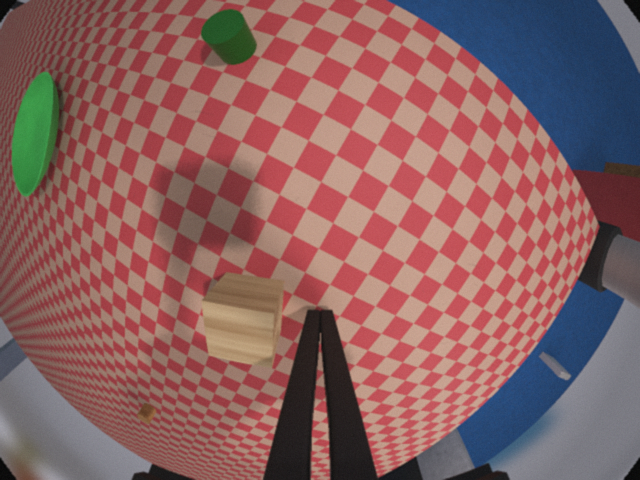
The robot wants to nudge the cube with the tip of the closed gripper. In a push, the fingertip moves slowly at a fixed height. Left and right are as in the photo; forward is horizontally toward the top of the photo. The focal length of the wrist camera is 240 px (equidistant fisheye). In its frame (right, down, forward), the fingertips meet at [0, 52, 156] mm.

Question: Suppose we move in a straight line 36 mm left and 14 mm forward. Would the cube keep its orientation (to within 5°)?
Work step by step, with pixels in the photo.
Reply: The push goes from [320, 317] to [266, 298].
In the photo, it goes mostly left.
The center of mass is at [246, 318]. Projected to the push's height, it's at [251, 308].
The push's line passes above the center of mass.
Pushing left, above the center of mass, turns it counterclockwise.
Answer: No.

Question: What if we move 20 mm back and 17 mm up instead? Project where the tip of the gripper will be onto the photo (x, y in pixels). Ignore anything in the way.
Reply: [320, 355]

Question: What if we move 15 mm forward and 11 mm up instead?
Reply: [320, 306]
